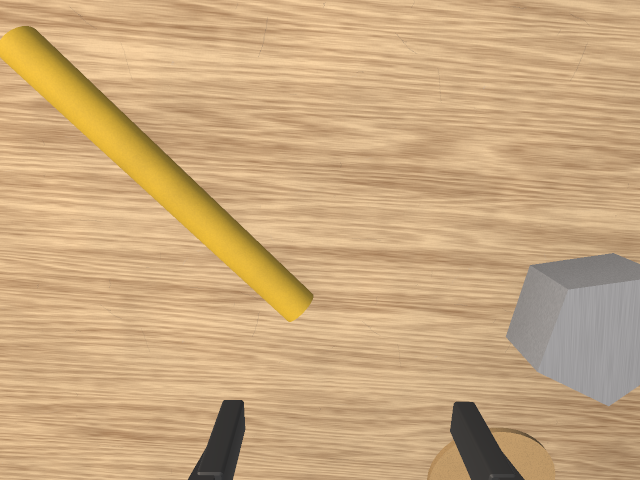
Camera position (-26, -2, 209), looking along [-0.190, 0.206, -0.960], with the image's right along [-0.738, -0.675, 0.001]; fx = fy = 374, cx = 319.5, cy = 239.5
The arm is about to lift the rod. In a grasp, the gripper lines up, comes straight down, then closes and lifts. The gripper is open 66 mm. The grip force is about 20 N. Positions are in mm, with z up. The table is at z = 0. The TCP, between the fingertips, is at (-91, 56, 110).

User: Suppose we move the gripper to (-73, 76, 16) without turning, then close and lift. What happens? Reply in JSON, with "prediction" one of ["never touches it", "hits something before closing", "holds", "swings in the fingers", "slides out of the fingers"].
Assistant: {"prediction": "slides out of the fingers"}
